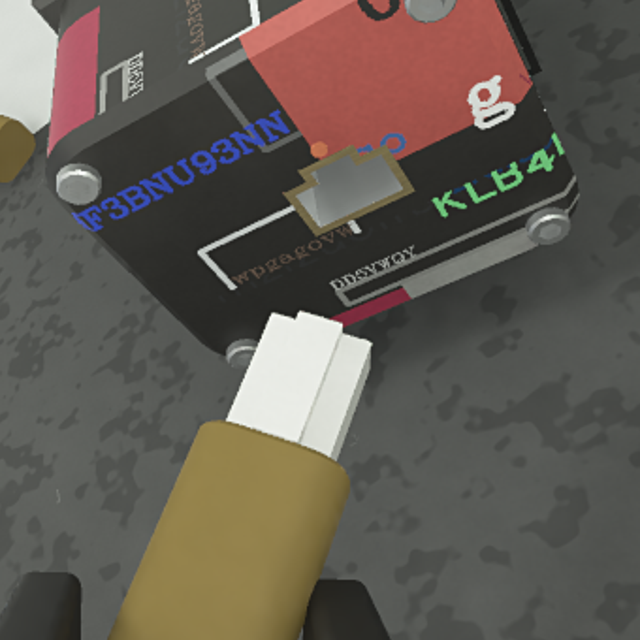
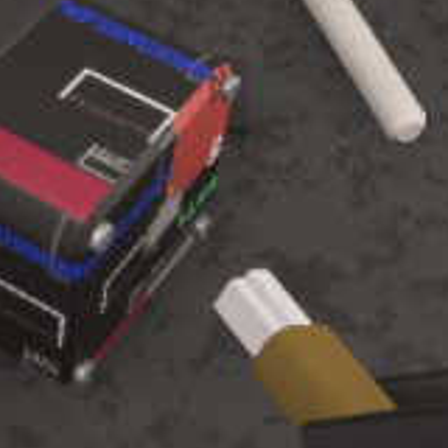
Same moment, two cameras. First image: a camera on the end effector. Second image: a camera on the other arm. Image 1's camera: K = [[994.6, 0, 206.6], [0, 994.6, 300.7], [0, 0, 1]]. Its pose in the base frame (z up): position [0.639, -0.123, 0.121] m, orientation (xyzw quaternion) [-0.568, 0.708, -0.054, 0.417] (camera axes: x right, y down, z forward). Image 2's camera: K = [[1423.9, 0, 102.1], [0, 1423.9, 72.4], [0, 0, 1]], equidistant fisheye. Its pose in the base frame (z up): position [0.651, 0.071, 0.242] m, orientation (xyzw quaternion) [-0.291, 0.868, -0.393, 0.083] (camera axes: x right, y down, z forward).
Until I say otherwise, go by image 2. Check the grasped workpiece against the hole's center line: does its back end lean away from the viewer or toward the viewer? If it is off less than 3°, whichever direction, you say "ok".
toward
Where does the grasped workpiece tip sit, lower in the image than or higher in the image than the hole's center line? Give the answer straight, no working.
lower
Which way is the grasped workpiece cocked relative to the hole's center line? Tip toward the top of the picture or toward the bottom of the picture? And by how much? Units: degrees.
up, 20°
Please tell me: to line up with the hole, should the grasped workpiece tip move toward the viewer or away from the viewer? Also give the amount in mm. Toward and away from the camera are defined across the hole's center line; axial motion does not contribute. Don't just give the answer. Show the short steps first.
Image 2: tip at (242, 291), hole at (163, 219)
Image 1: tip at (321, 340), hole at (349, 192)
Let g be the gap along the axis, d the offset away from image 2's camera, and s the offset downward in image 2
s ≈ 5.1 mm
In image 2 it looks 19.2 mm out along the axis: 0.97 g + 0.26 d = 19.2
In image 1 it looks -6.5 mm across the axis (right is positive): 0.83 d - 0.56 s = -6.5
Solving: g = 21.0 mm, d = -4.4 mm
Answer: away, 4.4 mm
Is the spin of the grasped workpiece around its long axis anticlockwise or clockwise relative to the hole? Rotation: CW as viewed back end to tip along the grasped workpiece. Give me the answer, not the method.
clockwise
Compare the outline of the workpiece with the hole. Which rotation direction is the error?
Clockwise
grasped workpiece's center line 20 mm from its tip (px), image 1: (259, 498)
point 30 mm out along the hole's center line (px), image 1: (390, 382)
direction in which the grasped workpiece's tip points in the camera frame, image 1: [0.38, -0.81, 0.44]
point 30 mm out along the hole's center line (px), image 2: (300, 290)
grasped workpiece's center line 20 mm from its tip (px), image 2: (304, 366)
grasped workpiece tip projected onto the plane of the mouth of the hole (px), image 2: (146, 240)
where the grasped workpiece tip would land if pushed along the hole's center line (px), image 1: (301, 213)
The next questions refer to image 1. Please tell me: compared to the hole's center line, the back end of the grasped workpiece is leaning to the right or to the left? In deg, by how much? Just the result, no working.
left, 27°
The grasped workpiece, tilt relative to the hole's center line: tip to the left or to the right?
right
